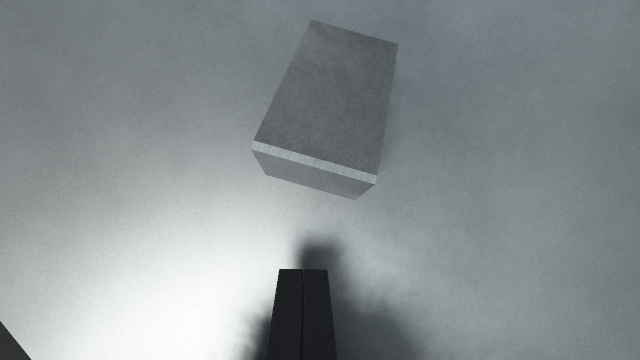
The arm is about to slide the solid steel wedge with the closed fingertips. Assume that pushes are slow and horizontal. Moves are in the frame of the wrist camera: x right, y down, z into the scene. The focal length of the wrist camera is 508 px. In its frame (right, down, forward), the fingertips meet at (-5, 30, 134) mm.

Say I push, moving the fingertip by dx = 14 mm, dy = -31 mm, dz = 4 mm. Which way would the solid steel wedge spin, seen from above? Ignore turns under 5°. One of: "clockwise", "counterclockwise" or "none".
counterclockwise

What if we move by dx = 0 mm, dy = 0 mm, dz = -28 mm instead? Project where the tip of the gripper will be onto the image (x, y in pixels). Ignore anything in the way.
(298, 324)

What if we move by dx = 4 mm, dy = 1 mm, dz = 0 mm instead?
(318, 297)

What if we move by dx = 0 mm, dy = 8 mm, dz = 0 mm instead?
(302, 326)

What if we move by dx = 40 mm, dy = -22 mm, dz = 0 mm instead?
(453, 211)

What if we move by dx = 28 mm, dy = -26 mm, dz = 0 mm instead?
(408, 195)

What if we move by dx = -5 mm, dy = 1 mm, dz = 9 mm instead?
(286, 292)
